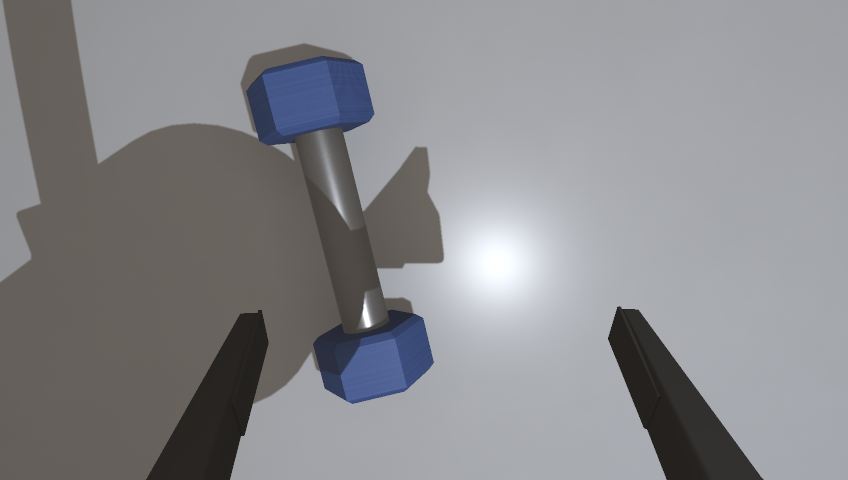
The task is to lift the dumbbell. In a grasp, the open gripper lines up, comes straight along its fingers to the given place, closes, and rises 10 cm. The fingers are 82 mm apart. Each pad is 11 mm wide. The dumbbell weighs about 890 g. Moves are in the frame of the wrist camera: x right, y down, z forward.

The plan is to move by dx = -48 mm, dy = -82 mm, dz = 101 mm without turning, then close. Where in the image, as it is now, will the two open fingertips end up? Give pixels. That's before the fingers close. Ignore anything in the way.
(217, 91) and (415, 92)

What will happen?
The fingers miss it, and close on air.
